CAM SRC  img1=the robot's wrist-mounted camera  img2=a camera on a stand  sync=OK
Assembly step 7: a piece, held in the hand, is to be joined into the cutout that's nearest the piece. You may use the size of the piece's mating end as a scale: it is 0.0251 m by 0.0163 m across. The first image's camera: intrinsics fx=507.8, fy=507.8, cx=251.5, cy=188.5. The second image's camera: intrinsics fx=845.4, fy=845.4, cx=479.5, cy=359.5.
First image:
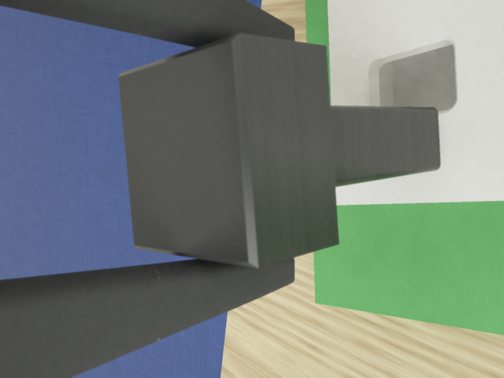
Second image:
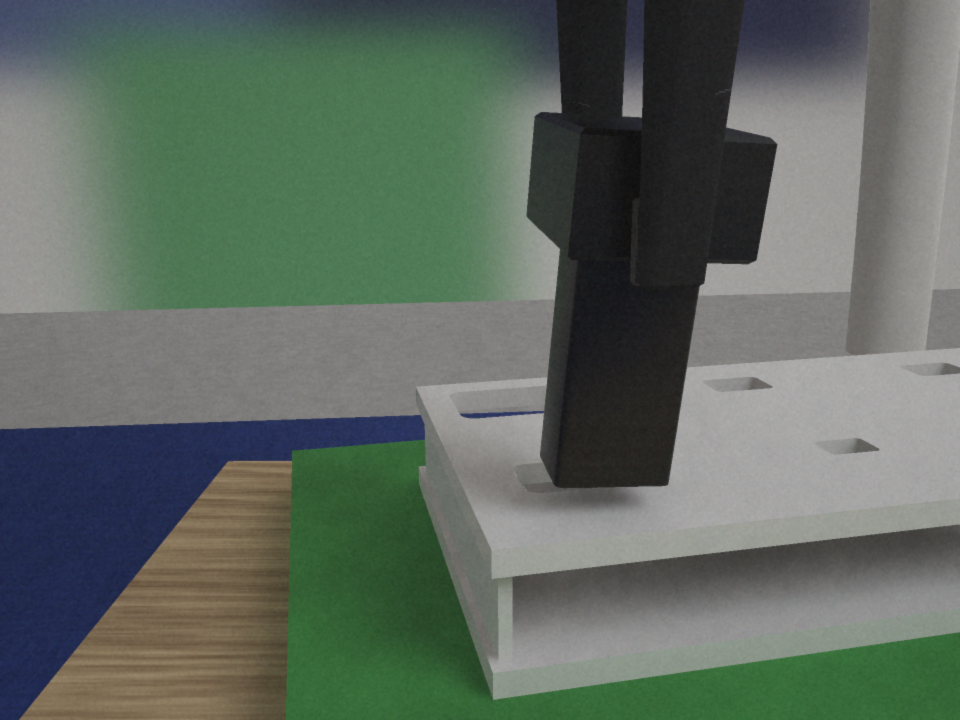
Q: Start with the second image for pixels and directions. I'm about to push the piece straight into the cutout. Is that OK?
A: No. Swing the piece's back end 5° left and 5° farther from the camera, pivoting on its tip. Turn it 3° counterclockwise, as seen from its back end. Shift the piece 6.0 mm left and 16.1 mm farther from the camera. Then push it straight in.
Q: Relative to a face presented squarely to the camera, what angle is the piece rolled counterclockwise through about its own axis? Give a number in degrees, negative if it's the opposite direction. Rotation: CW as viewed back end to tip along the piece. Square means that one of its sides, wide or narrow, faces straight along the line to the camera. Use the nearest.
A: +20
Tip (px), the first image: (395, 142)
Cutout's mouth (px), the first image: (407, 83)
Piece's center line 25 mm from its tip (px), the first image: (339, 146)
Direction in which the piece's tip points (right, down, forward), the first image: [0.72, -0.10, 0.69]
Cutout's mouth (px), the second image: (576, 471)
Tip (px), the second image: (602, 468)
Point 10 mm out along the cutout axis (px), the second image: (576, 431)
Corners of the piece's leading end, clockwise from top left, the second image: (538, 452), (645, 451), (671, 486), (555, 488)
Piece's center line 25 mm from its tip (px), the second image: (616, 360)
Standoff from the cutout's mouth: 7.5 mm
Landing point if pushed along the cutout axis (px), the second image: (601, 500)
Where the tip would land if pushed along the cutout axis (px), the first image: (410, 143)
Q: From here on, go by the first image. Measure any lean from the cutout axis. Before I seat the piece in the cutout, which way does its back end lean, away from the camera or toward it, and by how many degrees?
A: Toward the camera, by 5 degrees.
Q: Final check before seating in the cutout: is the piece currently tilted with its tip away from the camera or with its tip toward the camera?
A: It is tilted with its tip 5° away from the camera.
